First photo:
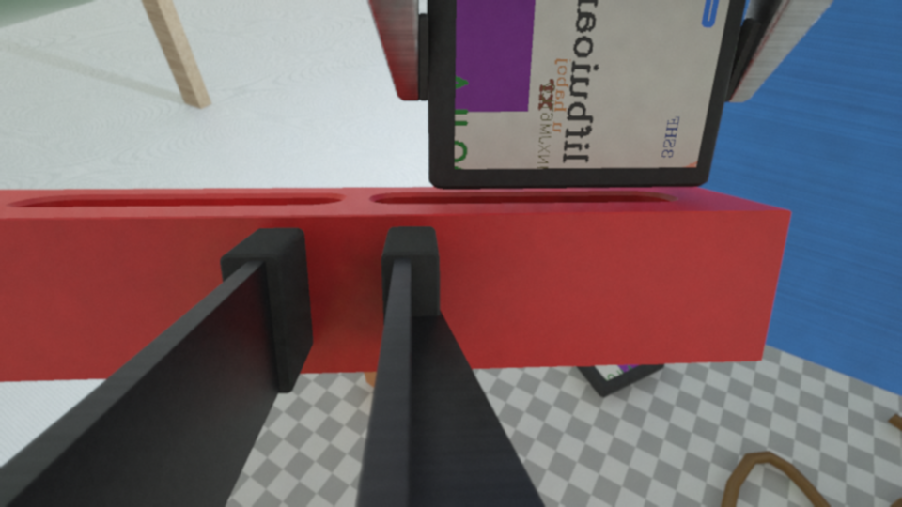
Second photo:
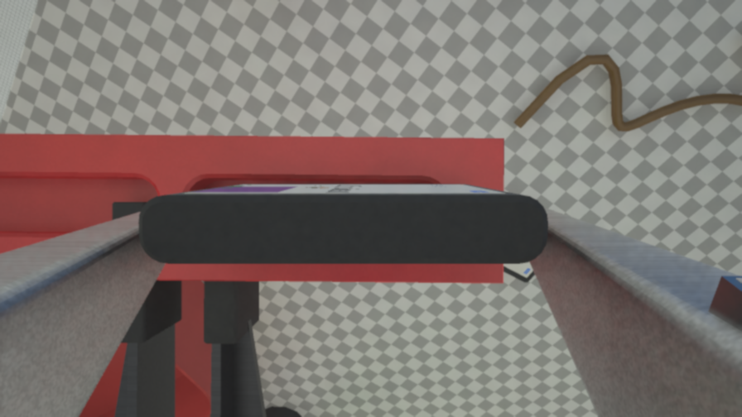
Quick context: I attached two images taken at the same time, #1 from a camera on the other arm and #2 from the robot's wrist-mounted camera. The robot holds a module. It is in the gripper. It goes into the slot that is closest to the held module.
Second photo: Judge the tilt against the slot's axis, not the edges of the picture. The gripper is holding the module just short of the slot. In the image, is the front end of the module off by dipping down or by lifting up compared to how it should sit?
up

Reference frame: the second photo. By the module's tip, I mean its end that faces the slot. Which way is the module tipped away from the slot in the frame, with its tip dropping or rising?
rising

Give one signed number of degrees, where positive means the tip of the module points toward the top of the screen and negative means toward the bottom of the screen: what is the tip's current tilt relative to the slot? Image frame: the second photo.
6

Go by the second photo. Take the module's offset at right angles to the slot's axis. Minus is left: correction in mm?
-10.8 mm
